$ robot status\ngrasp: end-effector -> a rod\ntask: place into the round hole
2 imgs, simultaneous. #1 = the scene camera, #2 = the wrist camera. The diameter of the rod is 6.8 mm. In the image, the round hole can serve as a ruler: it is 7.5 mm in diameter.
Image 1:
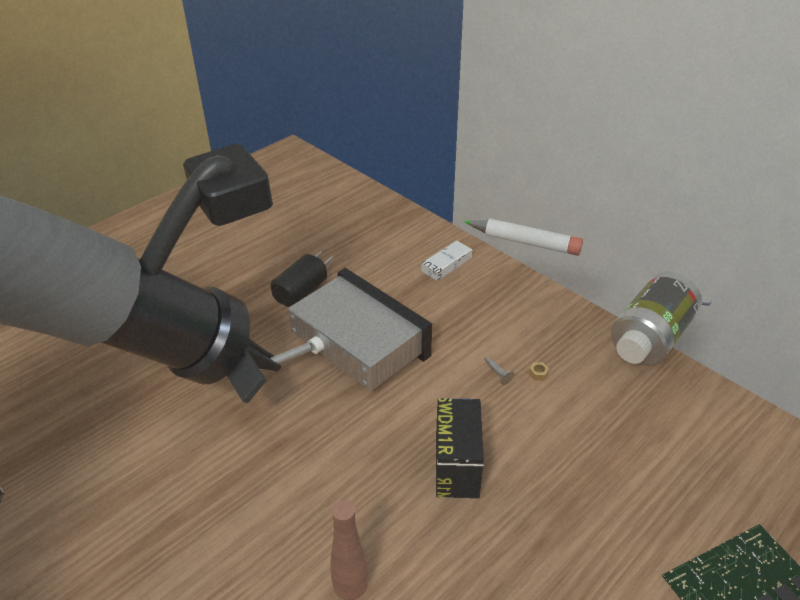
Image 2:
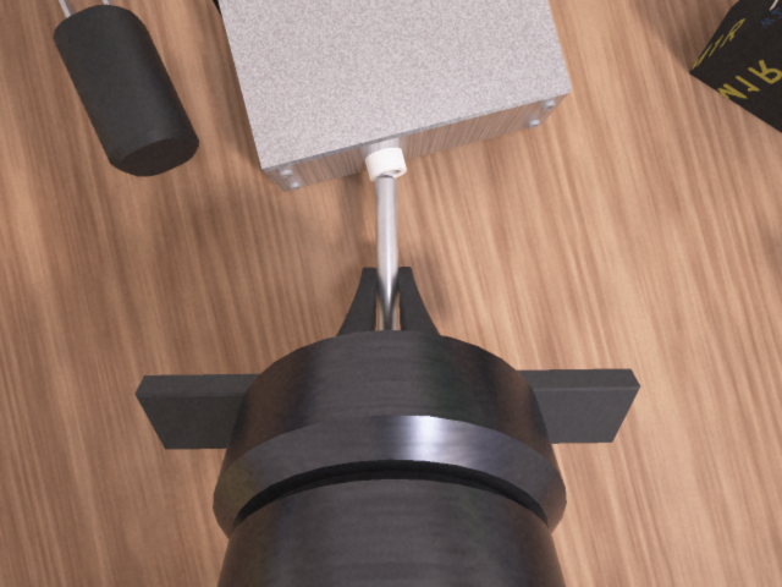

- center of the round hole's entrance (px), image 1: [312, 347]
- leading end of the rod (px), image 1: [310, 346]
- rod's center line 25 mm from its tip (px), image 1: [280, 358]
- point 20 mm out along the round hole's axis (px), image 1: [292, 360]
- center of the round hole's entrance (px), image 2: [388, 175]
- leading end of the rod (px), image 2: [386, 177]
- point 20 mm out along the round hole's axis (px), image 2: [404, 236]
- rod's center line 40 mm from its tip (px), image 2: [387, 305]
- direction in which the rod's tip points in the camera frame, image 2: [-0.01, -1.00, 0.03]
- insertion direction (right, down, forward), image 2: [-0.26, -0.97, 0.03]
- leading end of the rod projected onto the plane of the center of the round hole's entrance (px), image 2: [385, 175]
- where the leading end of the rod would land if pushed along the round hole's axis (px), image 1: [311, 345]
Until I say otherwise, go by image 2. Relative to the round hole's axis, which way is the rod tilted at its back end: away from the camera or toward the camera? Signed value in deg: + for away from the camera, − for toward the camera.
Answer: -1
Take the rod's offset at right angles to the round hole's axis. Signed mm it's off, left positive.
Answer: 0.9 mm
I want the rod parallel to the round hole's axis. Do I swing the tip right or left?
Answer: left
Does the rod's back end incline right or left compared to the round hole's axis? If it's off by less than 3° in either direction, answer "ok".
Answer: left
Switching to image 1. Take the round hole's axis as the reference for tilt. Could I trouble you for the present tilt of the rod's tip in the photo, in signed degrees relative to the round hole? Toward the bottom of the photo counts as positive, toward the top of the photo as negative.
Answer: +11°
